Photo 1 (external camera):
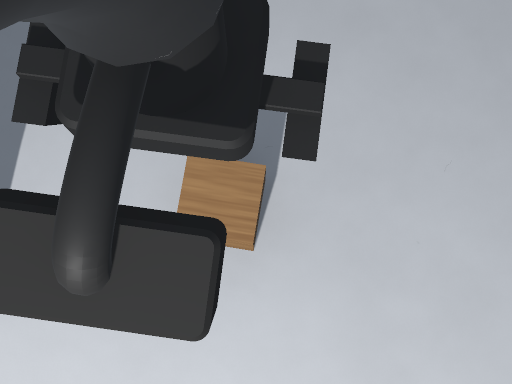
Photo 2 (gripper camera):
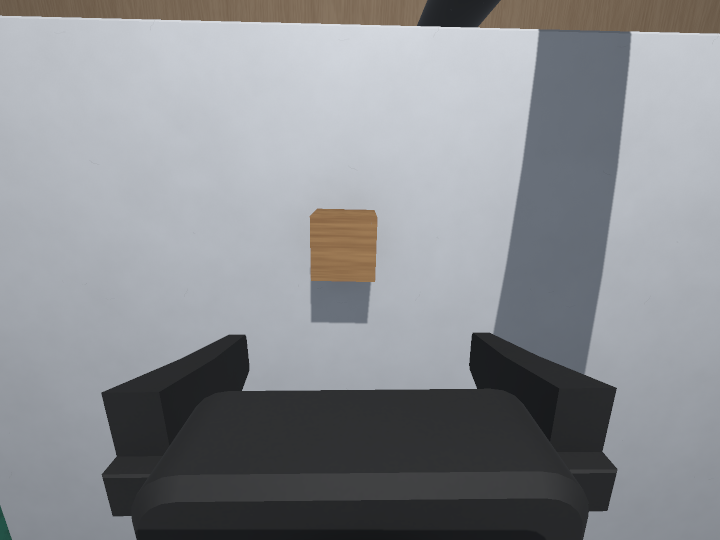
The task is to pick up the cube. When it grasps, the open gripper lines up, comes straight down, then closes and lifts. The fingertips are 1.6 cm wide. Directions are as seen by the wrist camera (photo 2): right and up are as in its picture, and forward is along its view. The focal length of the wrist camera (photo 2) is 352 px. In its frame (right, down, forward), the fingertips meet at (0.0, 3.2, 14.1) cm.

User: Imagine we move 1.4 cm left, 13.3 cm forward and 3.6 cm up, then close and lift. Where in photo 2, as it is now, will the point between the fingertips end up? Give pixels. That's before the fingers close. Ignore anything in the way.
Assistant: (341, 265)

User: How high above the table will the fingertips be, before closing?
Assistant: 3.6 cm

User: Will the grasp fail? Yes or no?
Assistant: No

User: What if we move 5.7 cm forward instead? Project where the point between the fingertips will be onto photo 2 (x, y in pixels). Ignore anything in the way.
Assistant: (359, 327)

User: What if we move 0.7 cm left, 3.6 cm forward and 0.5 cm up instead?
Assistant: (346, 324)

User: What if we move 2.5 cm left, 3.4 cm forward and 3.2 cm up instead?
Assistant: (310, 270)

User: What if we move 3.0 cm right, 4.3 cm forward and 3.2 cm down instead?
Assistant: (417, 392)

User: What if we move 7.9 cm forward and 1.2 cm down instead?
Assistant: (359, 341)

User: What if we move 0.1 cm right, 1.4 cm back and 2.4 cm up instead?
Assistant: (363, 292)

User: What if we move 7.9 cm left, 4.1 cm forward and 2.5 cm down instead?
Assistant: (206, 381)
